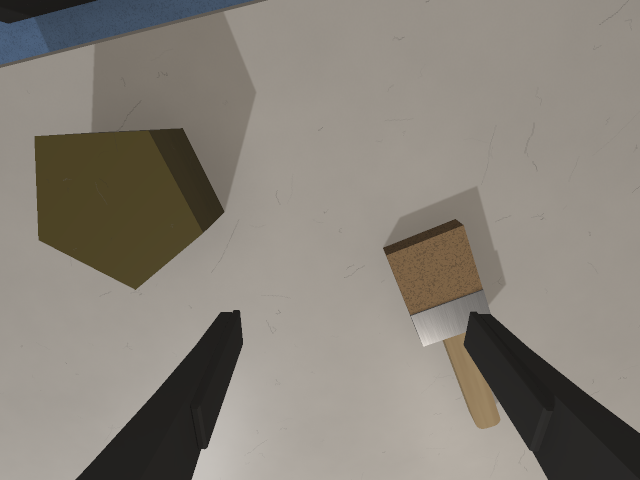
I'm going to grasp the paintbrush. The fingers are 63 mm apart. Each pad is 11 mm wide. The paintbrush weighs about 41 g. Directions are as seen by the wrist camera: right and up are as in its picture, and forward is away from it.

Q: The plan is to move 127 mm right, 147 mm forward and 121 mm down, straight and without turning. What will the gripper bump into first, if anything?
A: Nothing

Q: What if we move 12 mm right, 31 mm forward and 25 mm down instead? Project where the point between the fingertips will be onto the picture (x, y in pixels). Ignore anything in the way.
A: (378, 370)

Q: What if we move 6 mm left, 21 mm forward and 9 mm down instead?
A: (331, 335)

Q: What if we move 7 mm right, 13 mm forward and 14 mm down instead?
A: (371, 361)

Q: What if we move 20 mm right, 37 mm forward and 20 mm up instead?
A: (394, 251)
